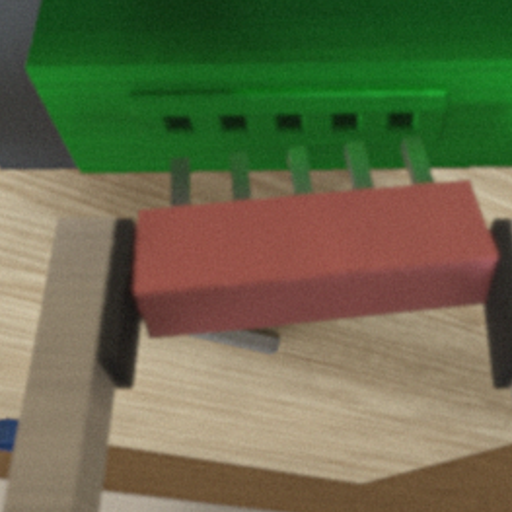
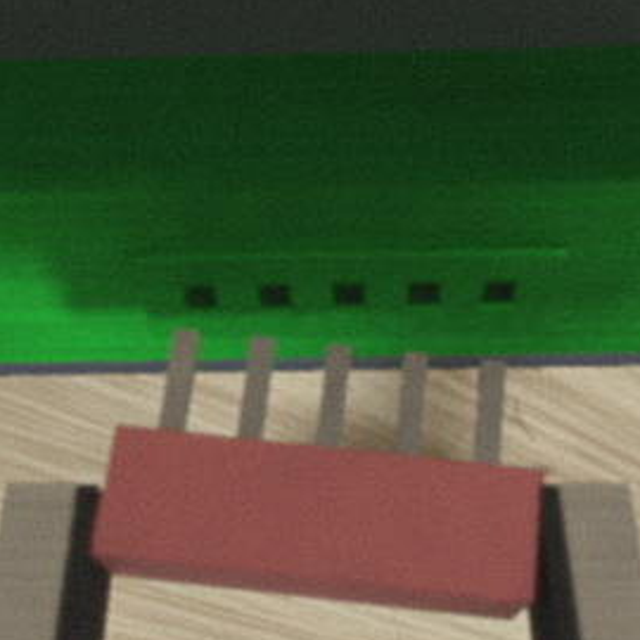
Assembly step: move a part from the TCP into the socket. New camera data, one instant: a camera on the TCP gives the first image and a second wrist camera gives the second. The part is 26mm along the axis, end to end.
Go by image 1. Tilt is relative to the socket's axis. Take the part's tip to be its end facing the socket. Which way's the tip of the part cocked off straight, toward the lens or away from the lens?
Away

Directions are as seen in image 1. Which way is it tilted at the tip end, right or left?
left

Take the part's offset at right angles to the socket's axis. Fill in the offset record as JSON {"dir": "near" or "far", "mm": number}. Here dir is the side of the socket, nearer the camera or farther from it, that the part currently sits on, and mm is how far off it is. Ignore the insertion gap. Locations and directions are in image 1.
{"dir": "near", "mm": 1.3}

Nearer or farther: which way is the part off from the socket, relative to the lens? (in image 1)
Nearer

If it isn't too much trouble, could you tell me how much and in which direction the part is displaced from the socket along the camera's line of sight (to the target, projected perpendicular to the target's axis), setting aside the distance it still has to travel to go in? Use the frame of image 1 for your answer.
1.3 mm toward the camera

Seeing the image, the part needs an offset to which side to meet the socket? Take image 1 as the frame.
The left

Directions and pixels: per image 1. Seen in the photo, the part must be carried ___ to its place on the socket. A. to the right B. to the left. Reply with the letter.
B
